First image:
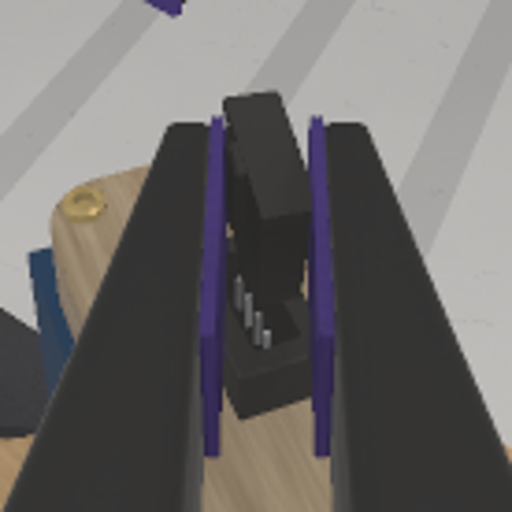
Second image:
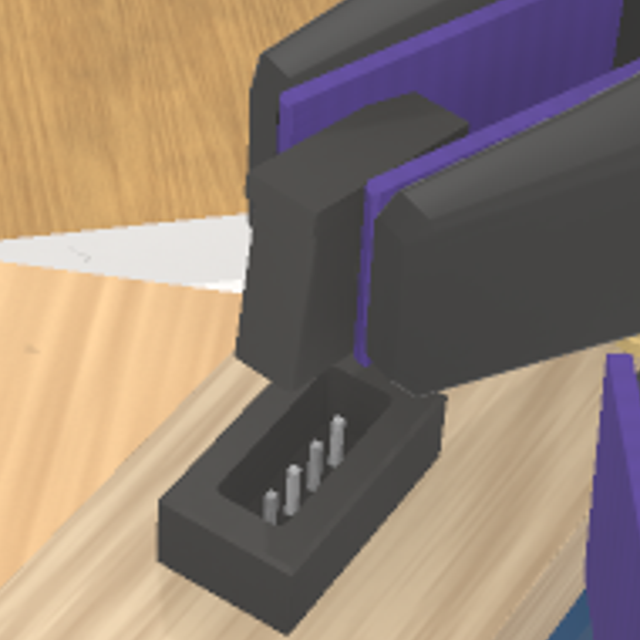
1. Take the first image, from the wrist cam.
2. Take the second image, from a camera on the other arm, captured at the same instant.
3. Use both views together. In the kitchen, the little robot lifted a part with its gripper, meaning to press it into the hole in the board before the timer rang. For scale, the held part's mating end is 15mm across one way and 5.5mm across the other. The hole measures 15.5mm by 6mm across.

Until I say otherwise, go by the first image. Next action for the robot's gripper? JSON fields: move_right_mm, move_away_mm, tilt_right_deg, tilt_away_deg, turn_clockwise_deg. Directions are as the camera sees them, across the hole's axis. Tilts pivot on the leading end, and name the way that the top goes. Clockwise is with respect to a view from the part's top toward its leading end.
{"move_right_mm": -0.9, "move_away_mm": 2.0, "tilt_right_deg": -3, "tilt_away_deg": 8, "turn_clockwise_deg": -8}
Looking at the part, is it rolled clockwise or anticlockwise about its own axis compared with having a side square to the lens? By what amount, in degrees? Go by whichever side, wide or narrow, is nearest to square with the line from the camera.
19.0° anticlockwise
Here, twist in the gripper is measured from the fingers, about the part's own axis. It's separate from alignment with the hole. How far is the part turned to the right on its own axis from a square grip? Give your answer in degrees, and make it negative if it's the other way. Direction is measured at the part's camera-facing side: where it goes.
14.5
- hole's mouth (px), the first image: (252, 296)
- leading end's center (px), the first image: (260, 247)
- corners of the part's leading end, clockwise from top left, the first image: (221, 199), (267, 192), (302, 298), (253, 307)
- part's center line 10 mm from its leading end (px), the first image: (266, 190)
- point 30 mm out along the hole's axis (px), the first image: (253, 94)
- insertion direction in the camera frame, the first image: [-0.01, 0.80, 0.60]
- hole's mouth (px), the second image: (306, 443)
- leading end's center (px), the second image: (328, 332)
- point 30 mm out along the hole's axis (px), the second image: (327, 139)
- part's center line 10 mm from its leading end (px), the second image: (348, 220)
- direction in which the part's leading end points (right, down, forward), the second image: [-0.12, 0.79, 0.60]
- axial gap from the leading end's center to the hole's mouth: 10.0 mm
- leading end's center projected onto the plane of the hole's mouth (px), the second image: (321, 425)
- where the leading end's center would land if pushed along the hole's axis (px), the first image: (260, 309)
